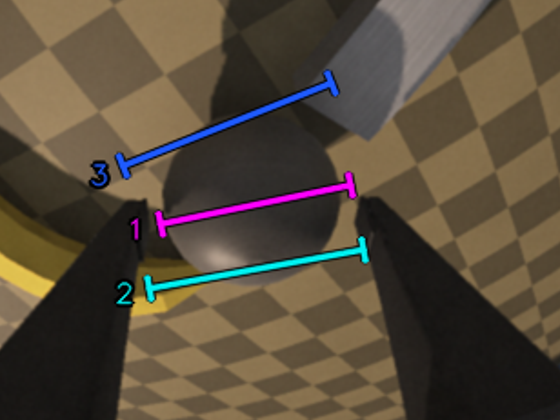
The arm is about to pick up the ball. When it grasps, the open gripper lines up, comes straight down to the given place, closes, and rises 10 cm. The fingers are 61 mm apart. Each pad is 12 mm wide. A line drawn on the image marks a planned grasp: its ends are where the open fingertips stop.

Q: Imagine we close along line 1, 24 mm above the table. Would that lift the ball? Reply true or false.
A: true
